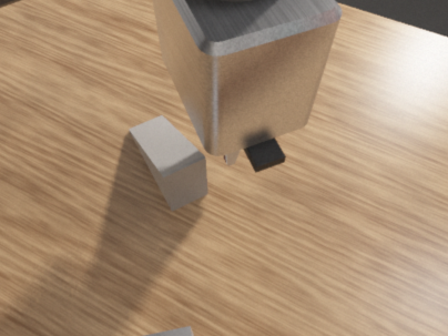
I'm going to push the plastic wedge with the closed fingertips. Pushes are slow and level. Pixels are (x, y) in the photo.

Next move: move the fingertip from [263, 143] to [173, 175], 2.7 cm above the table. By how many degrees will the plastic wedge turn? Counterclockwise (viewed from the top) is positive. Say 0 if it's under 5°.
-29
